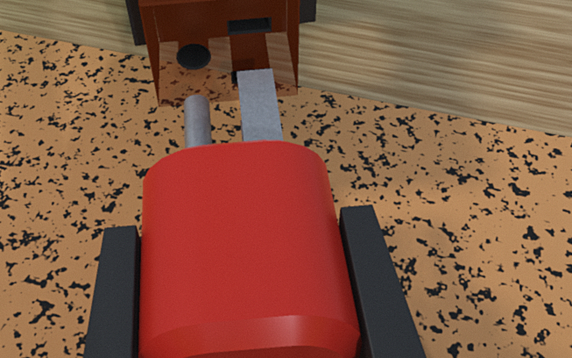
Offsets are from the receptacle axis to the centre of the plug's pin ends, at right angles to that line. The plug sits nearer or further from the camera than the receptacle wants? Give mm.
Further, 2.4 mm.
